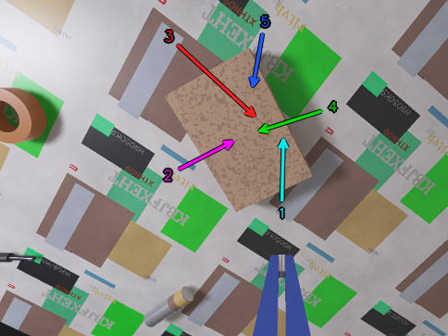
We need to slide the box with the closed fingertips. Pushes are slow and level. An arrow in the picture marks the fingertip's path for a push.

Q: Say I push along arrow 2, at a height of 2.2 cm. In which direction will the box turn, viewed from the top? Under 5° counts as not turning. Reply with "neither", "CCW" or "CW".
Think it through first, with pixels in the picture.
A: The push goes from [179, 169] to [232, 141].
In the picture, it goes mostly right.
The center of mass is at [243, 135].
The push's line passes through the center of mass.
Pushing right, through the center of mass, slides it with almost no turn.
Answer: neither
